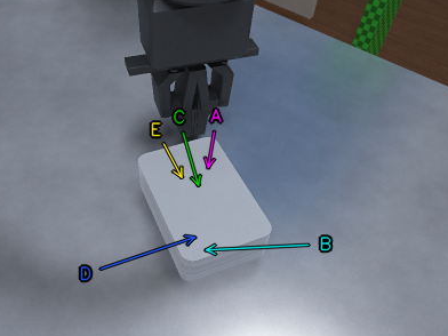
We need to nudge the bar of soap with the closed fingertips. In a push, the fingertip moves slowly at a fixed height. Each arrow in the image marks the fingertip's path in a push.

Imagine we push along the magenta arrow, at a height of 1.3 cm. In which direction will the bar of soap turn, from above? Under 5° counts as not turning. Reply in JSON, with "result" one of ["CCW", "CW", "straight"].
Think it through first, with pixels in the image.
The push goes from (214, 131) to (208, 167).
In the image, it goes mostly down.
The center of mass is at (199, 204).
The push's line passes through the center of mass.
Pushing down, through the center of mass, slides it with almost no turn.
Answer: {"result": "straight"}
